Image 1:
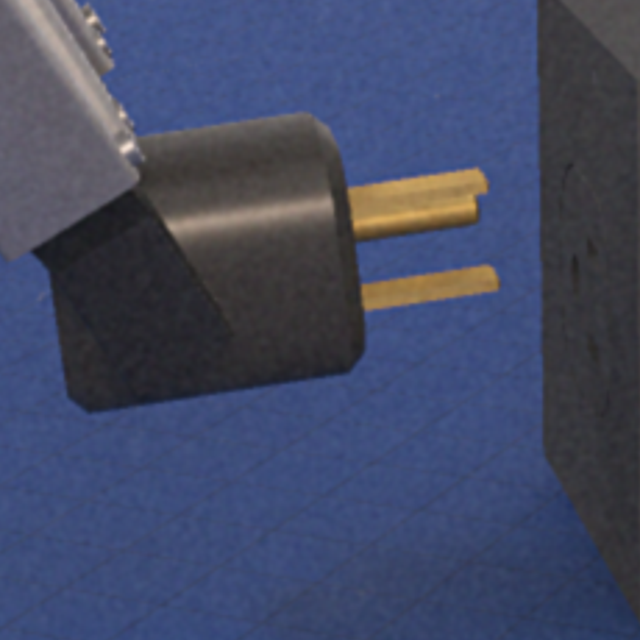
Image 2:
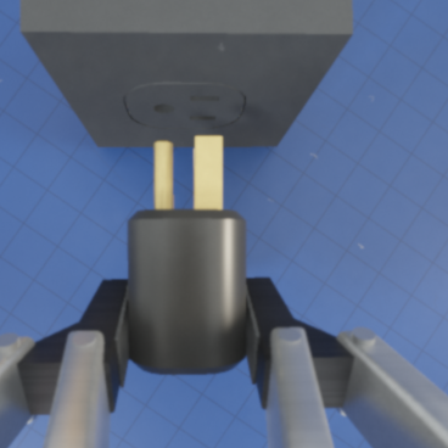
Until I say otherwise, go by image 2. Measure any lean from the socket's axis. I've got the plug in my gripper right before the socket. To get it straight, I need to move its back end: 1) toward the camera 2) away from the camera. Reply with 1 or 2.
1
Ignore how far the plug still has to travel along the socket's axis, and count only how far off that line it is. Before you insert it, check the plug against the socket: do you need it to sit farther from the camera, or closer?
Farther
